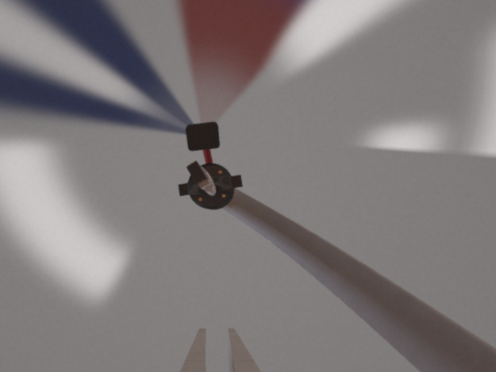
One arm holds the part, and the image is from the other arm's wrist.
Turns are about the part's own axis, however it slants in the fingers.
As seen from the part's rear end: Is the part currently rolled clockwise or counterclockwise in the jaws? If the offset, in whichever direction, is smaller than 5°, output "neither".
clockwise

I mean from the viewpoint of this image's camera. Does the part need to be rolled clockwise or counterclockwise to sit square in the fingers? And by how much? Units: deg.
22° clockwise

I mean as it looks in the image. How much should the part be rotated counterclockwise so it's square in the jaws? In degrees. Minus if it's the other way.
-22

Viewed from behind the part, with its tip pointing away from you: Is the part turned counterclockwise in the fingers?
no
